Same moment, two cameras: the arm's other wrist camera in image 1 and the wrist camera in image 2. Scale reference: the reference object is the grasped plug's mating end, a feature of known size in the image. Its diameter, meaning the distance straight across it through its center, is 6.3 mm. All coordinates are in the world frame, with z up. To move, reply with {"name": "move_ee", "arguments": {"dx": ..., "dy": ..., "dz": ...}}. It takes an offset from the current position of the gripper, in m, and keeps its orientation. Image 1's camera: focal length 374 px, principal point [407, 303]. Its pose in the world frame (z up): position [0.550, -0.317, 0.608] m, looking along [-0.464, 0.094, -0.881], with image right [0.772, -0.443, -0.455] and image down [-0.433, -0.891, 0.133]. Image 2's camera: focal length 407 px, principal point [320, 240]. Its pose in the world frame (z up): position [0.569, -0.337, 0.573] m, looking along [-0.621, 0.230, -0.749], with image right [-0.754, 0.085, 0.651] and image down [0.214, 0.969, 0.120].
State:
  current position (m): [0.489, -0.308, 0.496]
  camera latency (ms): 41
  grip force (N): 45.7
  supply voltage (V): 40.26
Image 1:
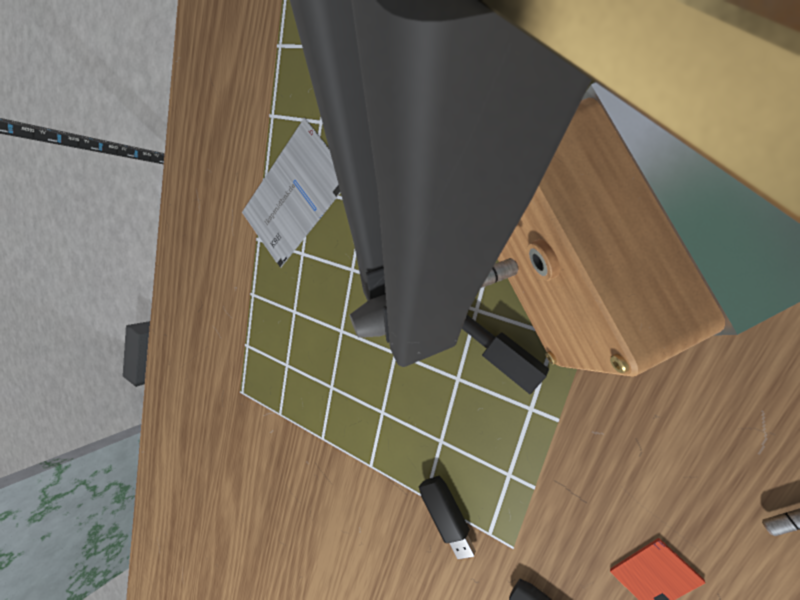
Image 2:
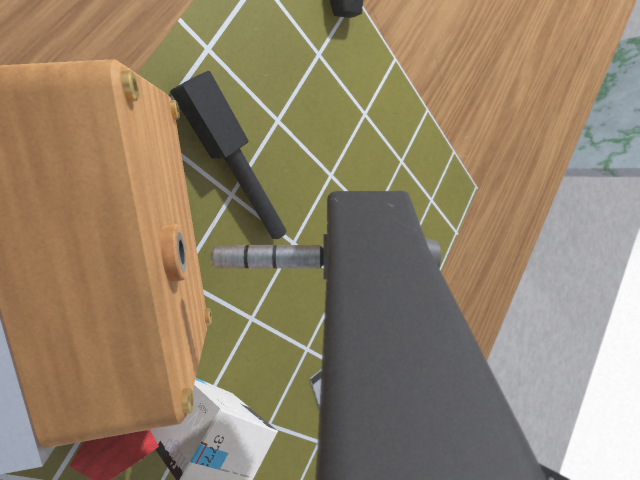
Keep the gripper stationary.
{"name": "move_ee", "arguments": {"dx": 0.000, "dy": 0.000, "dz": 0.000}}
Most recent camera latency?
41 ms
